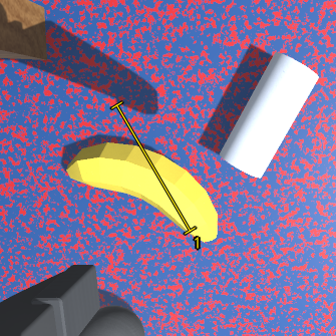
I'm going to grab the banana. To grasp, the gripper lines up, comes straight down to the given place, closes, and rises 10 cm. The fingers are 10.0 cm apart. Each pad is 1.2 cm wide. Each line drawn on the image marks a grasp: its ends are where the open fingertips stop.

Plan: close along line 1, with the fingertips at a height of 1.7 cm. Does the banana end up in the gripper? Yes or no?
No
